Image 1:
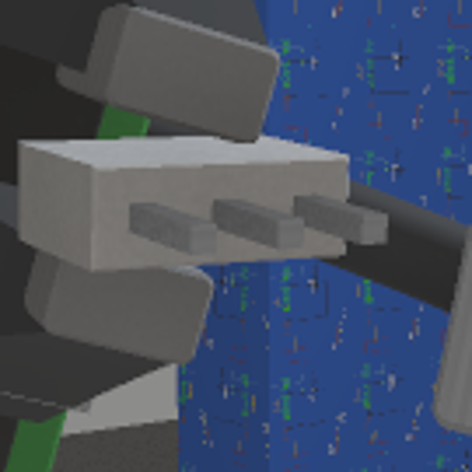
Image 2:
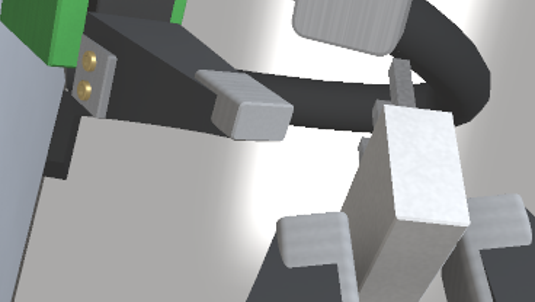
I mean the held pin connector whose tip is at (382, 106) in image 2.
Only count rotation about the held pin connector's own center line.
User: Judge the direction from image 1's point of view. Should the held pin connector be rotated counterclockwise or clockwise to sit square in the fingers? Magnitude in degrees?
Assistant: Clockwise, 16°
